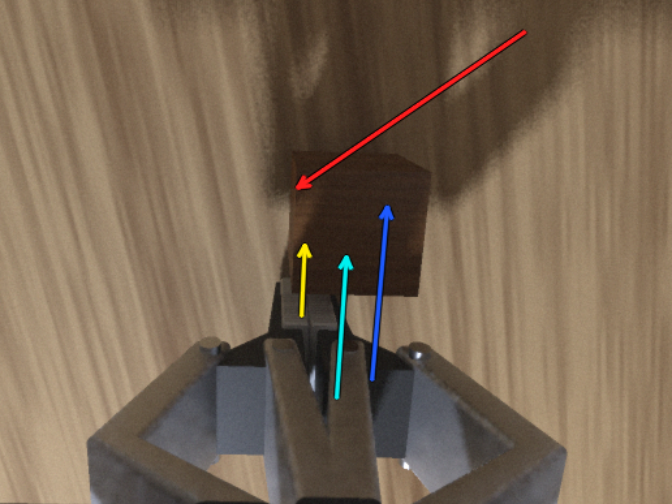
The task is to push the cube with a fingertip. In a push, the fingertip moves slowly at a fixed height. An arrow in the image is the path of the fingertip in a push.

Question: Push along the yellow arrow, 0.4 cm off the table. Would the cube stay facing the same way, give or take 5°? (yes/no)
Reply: no

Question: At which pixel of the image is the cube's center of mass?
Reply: [349, 217]
